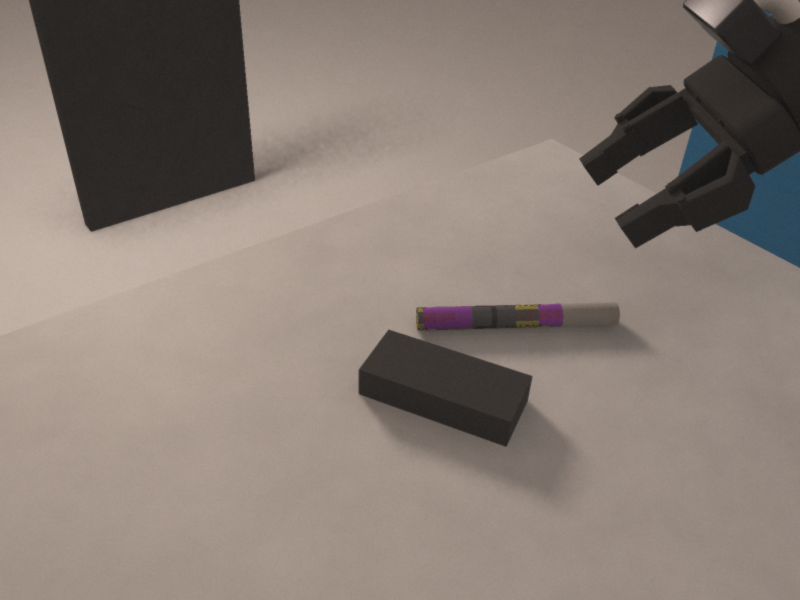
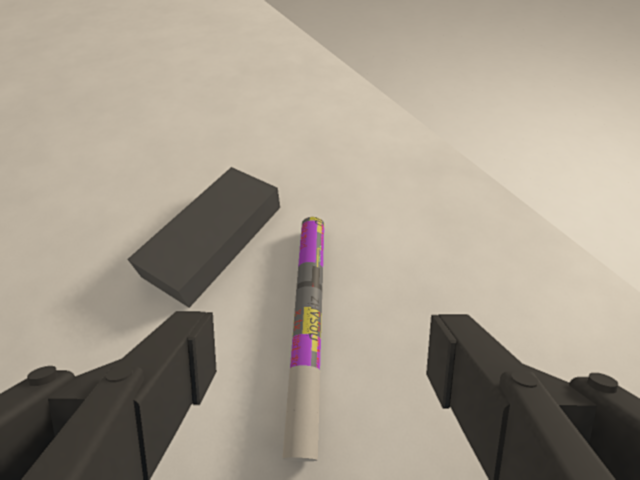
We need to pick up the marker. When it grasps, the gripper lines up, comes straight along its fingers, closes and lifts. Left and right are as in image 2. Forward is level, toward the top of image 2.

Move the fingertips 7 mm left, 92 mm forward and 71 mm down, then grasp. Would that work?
No
